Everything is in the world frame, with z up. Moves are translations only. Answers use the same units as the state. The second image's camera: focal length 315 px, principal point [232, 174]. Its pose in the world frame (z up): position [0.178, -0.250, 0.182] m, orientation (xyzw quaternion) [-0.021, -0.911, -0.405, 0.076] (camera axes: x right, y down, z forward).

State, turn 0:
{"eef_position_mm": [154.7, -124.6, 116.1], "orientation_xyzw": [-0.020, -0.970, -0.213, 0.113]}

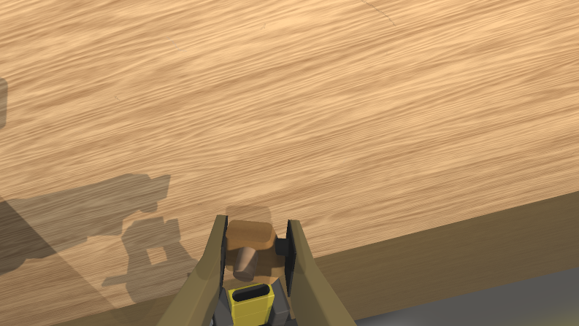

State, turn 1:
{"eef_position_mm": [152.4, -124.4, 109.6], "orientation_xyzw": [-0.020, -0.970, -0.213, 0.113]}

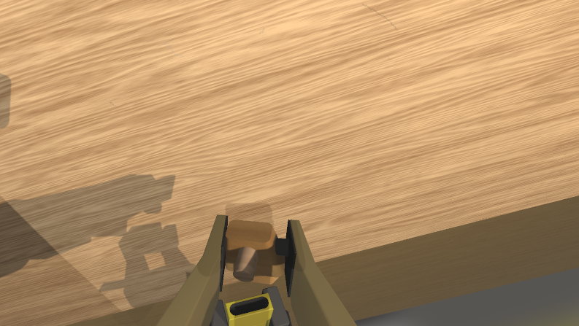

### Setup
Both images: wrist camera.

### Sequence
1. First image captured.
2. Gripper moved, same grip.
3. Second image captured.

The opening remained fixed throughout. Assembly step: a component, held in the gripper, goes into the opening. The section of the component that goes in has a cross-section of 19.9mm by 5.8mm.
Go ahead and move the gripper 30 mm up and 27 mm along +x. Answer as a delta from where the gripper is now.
[27.0, 0.0, 30.0]
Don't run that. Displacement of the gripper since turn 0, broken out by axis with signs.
[-2.3, 0.2, -6.5]
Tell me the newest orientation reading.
[-0.020, -0.970, -0.213, 0.113]
